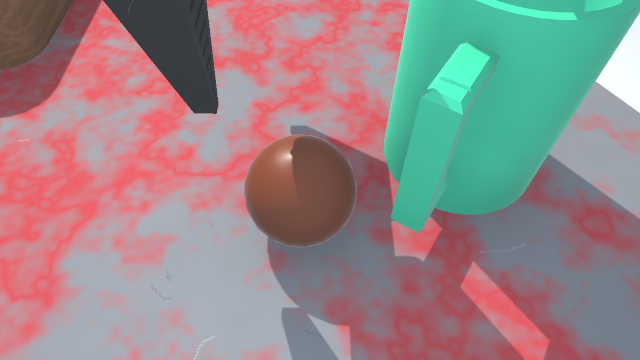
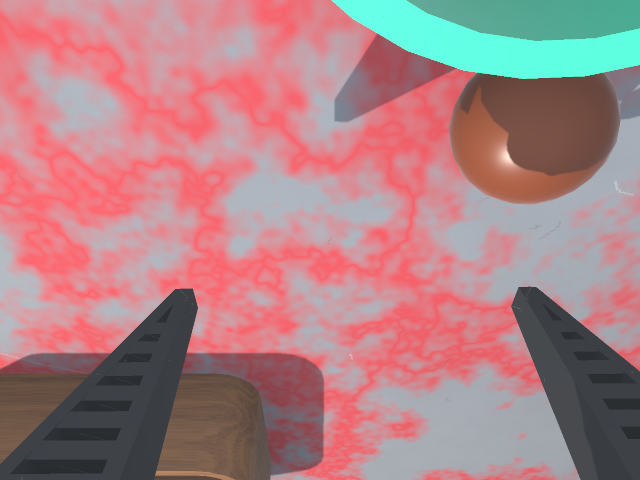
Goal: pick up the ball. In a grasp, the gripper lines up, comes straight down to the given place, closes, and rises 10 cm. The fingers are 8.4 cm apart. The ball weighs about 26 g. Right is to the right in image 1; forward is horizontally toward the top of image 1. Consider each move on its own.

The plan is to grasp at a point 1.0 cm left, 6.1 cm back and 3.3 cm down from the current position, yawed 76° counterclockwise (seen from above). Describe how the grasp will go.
A finger hits the ball on the way in.

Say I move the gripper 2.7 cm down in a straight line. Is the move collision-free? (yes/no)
yes

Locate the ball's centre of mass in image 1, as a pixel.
[300, 190]
